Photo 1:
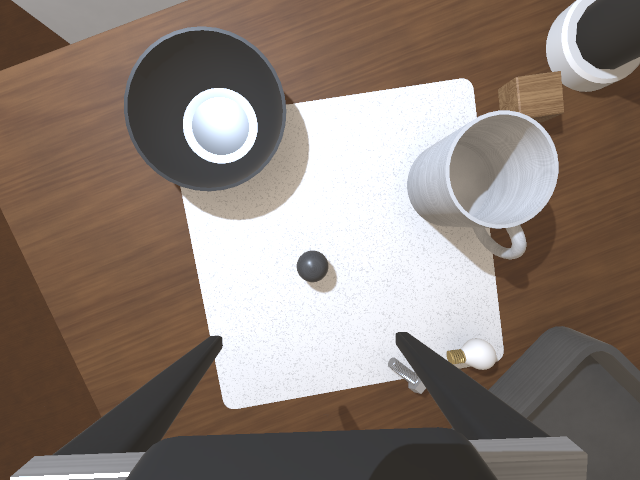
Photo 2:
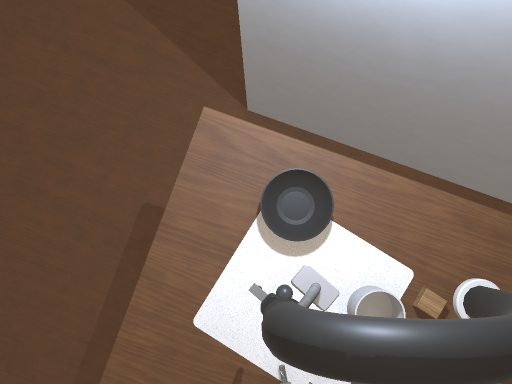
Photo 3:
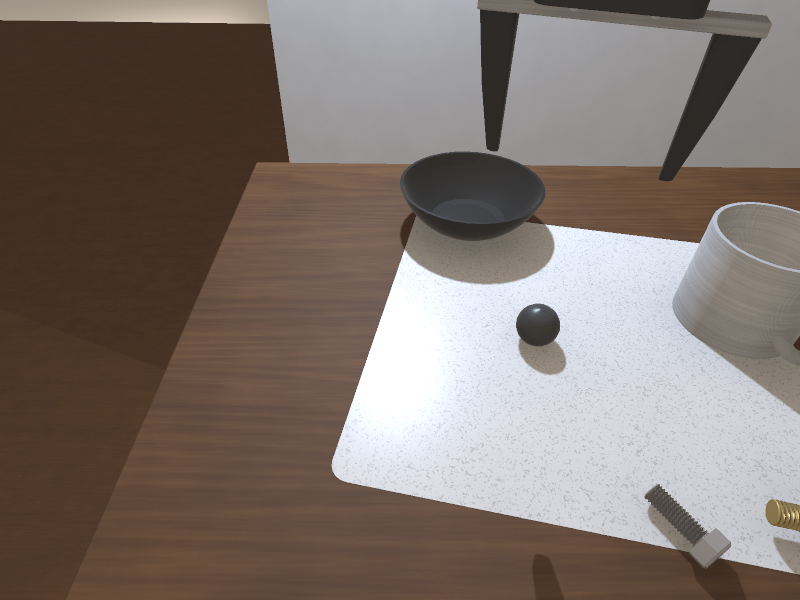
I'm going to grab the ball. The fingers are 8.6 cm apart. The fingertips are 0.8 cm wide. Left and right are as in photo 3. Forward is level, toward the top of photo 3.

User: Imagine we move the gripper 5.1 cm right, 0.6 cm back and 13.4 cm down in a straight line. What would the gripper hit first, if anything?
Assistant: The ball
